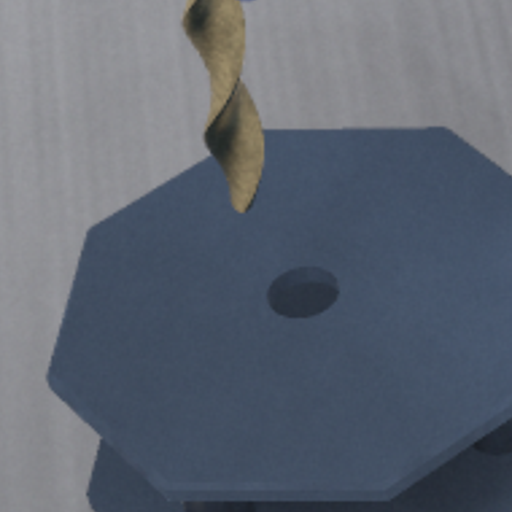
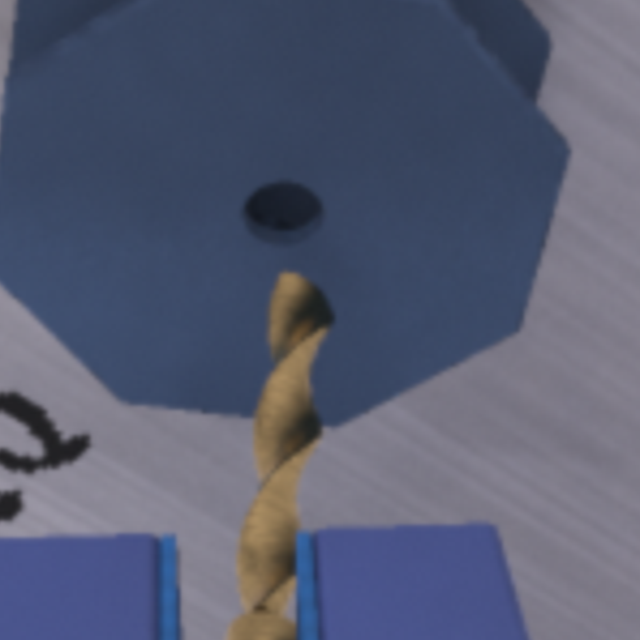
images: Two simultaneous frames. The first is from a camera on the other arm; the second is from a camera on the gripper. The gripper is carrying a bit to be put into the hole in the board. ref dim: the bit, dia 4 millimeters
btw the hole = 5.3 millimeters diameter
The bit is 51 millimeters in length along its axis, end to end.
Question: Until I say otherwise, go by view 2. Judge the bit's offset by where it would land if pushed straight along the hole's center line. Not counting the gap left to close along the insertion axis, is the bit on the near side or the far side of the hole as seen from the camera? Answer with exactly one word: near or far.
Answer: near
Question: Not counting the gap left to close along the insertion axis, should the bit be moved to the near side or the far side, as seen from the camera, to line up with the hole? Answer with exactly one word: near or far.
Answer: far
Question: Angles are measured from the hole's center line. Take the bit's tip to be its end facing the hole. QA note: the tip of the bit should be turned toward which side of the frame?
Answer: Left
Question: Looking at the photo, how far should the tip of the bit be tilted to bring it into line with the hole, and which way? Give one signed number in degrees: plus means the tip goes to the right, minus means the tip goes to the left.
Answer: -5°
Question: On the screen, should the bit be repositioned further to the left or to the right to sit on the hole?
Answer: It should be repositioned further to the left.
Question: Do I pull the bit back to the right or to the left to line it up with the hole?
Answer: left
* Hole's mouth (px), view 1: (303, 292)
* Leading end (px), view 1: (242, 191)
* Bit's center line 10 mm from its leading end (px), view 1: (224, 84)
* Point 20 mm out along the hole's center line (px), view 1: (251, 77)
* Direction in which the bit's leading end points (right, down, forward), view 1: [0.02, 0.60, 0.80]
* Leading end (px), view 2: (304, 292)
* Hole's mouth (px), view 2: (283, 213)
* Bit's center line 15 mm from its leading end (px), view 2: (285, 459)
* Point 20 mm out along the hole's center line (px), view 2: (287, 419)
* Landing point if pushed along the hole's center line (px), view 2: (301, 187)
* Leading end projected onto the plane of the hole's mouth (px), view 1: (271, 302)
